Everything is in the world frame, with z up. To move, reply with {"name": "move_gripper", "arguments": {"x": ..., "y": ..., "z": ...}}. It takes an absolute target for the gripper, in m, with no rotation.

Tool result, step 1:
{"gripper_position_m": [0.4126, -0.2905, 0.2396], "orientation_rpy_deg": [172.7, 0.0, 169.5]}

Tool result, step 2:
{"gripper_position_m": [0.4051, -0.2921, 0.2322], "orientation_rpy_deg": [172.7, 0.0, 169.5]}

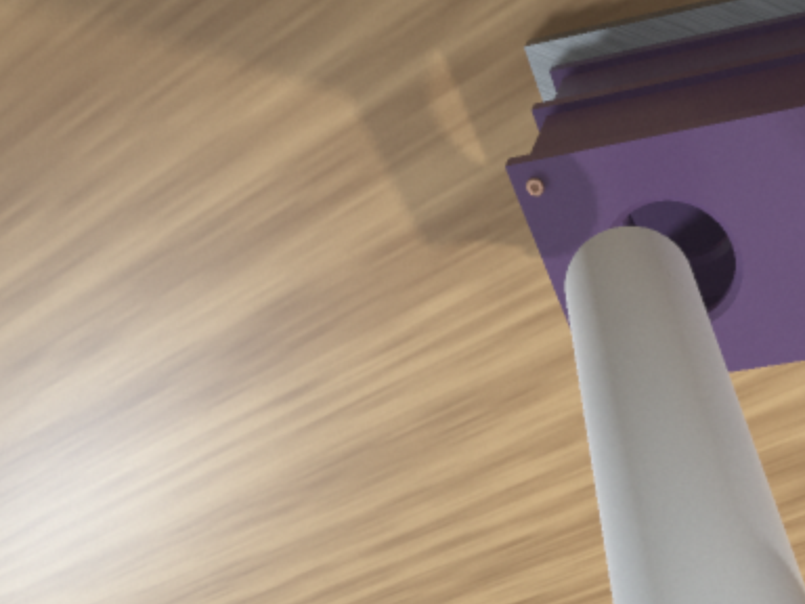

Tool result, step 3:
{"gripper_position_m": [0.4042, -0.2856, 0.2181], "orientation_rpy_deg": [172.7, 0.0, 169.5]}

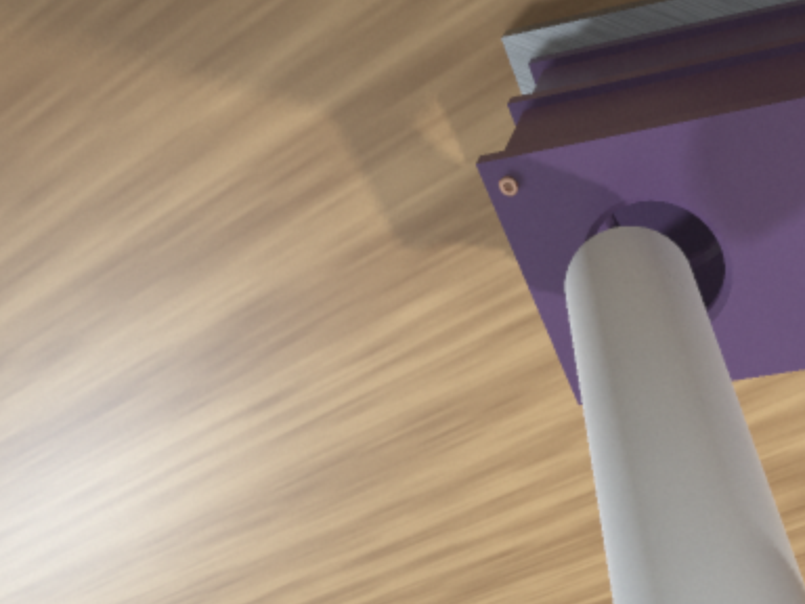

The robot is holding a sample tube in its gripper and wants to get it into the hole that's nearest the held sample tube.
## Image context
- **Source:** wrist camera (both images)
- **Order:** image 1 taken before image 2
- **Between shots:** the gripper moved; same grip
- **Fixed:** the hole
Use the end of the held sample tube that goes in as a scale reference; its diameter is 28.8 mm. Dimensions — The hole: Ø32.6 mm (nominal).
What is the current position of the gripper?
[0.4042, -0.2856, 0.2181]
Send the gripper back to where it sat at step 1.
{"name": "move_gripper", "arguments": {"x": 0.4126, "y": -0.2905, "z": 0.2396}}
